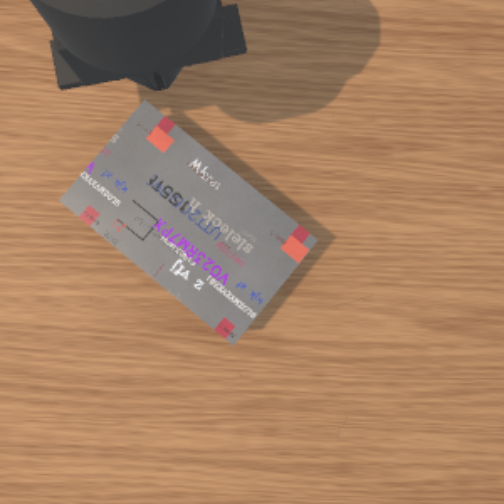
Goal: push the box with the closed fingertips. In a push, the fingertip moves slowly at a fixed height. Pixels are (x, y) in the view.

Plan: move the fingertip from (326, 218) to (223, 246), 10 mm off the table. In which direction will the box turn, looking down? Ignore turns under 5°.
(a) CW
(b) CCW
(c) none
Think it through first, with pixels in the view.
In the view, it goes mostly left.
The center of mass is at (190, 222).
The push's line passes below the center of mass.
Pushing left, below the center of mass, turns it clockwise.
Answer: a
